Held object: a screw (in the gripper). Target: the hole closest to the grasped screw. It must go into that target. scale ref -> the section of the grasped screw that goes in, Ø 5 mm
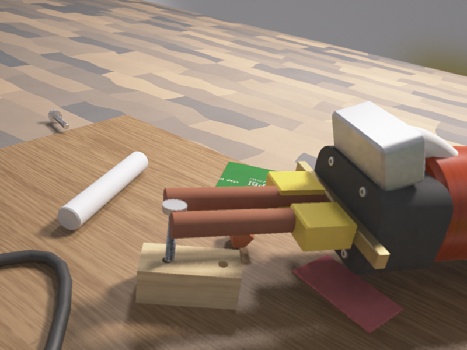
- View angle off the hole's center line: 52°
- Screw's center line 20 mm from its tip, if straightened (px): (172, 226)
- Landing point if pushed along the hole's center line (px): (169, 260)
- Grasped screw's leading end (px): (169, 259)
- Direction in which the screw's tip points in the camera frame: [-0.13, 0.93, 0.35]
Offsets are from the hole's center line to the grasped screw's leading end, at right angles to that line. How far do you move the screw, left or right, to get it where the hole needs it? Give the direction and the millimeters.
1 mm left
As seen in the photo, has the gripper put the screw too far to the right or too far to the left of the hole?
It has put it too far to the right.
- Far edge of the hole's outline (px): (167, 256)
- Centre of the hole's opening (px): (167, 260)
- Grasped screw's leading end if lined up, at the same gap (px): (167, 259)
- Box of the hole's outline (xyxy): [162, 256, 172, 263]
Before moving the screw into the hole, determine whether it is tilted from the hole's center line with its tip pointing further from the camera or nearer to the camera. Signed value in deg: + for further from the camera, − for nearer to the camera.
-6
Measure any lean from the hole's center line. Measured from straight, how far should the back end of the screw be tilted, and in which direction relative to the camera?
6°, toward the camera
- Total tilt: 6°
